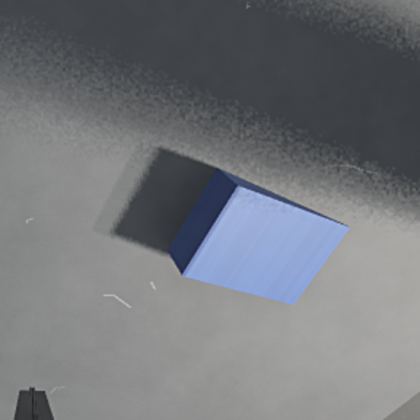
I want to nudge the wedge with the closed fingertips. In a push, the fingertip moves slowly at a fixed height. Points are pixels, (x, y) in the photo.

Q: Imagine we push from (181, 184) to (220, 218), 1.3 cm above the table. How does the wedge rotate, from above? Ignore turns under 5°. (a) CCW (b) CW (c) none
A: c
